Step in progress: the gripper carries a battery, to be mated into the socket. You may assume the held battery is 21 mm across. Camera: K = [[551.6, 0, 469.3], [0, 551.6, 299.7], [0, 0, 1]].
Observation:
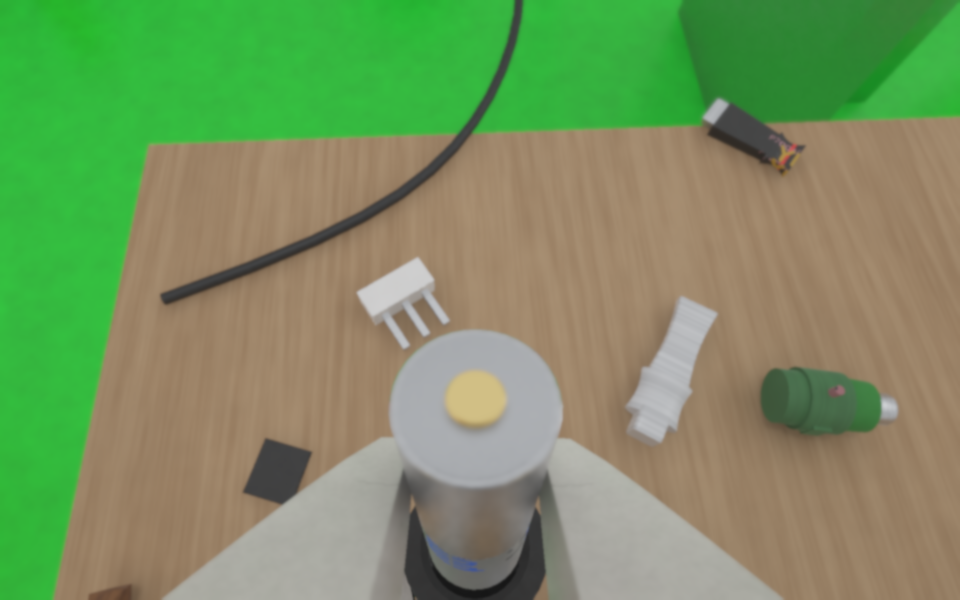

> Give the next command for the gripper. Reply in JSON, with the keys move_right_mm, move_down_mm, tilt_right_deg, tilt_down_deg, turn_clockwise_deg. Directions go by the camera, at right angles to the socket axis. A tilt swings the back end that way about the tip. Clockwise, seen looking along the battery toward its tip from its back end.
{"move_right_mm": 0.0, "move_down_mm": 0.0, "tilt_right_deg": 0, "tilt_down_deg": 0, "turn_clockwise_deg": 0}
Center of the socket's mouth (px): (475, 544)
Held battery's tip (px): (475, 537)
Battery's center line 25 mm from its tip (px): (475, 505)
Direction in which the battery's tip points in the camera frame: [0.01, 0.58, 0.81]
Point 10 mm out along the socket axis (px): (475, 534)
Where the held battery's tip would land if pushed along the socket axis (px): (475, 544)
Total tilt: 0°
